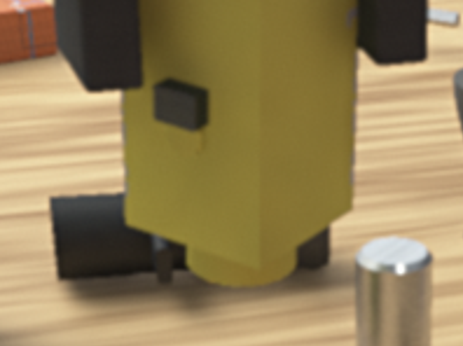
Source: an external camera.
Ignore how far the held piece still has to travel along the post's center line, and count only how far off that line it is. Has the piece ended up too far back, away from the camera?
No

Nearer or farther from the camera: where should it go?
farther

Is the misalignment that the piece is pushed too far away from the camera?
No

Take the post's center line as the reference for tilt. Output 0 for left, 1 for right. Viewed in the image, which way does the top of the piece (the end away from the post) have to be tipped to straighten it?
0

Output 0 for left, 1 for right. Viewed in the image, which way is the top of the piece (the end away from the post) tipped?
1

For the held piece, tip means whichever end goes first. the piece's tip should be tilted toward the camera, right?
yes

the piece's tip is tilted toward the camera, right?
no

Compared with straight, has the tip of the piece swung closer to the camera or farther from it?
farther

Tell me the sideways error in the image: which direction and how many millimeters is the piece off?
Left, 27.3 mm

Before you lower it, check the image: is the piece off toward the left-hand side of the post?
Yes
